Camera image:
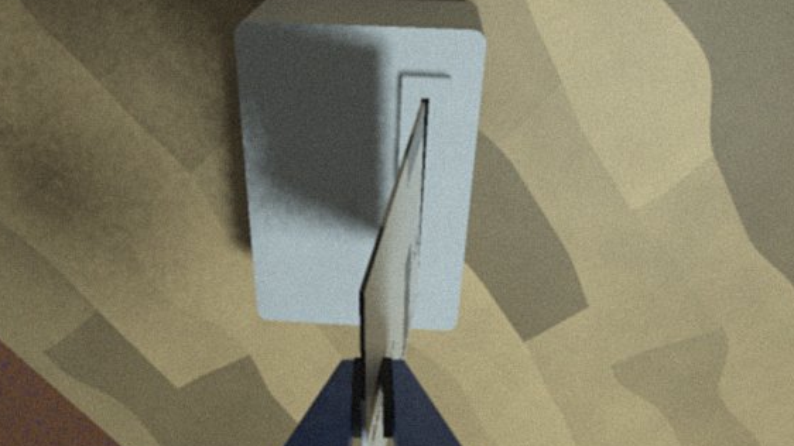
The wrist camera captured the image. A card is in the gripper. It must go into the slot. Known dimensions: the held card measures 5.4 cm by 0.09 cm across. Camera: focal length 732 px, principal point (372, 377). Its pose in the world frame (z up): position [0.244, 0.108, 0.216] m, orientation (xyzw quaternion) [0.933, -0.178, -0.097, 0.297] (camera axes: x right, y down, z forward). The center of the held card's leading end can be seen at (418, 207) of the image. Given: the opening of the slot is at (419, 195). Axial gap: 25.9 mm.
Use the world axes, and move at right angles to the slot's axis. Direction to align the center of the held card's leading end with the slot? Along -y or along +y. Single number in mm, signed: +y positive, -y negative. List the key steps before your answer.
Move right ≈ -0.1 mm, along [0.91, -0.41, 0.00]
Move to the far side ≈ 7.2 mm, along [-0.41, -0.91, 0.00]
y: -0.1 × -0.41 + 7.2 × -0.91 = -6.5 mm
=> -6.5
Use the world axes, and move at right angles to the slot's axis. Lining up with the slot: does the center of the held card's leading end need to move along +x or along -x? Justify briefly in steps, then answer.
Move right ≈ -0.1 mm, along [0.91, -0.41, 0.00]
Move to the far side ≈ 7.2 mm, along [-0.41, -0.91, 0.00]
x: -0.1 × 0.91 + 7.2 × -0.41 = -3.0 mm
=> -x
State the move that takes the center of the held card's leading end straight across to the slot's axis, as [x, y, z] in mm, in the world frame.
[-3.1, -6.5, 0.0]
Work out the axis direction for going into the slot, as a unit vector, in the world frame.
[0.00, 0.00, -1.00]
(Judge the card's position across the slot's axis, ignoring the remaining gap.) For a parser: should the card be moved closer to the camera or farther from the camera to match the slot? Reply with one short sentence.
It should be moved farther from the camera.
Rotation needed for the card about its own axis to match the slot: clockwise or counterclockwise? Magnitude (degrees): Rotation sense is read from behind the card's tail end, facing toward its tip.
Clockwise, 1°
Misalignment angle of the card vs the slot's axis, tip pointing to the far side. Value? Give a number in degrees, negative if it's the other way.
-2
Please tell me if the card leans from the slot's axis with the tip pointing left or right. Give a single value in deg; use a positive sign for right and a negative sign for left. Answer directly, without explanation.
+5
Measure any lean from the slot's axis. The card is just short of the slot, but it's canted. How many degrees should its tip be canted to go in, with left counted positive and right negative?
+5°
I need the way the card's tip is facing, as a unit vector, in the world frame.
[0.09, 0.00, -1.00]
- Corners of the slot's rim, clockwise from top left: (420, 98), (429, 98), (417, 278), (410, 278)
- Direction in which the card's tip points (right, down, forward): [0.16, -0.62, 0.77]
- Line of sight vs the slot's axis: 22°
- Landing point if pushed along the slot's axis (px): (421, 171)
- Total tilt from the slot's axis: 5°
